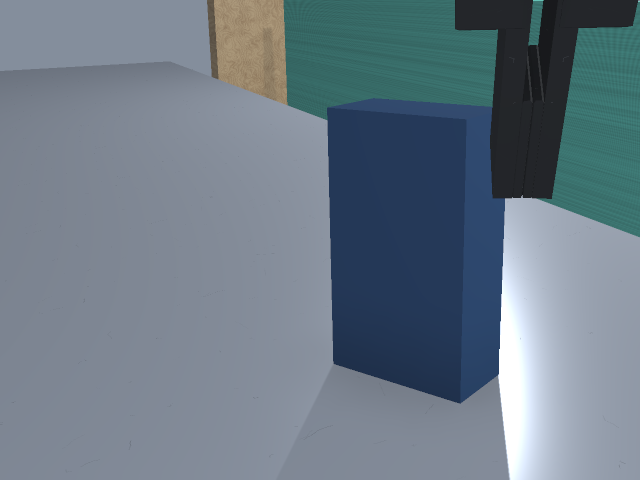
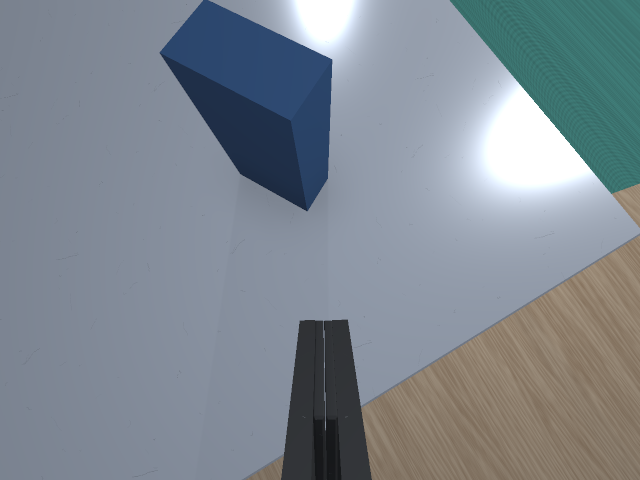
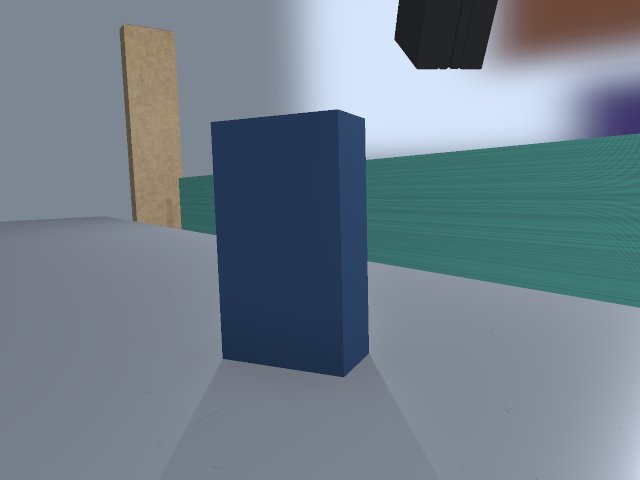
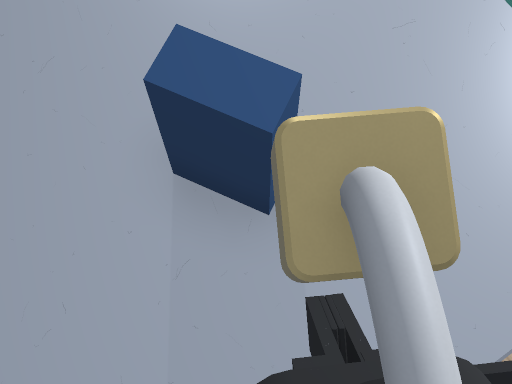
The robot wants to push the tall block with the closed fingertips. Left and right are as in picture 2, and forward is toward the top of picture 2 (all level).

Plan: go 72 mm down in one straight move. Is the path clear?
Yes
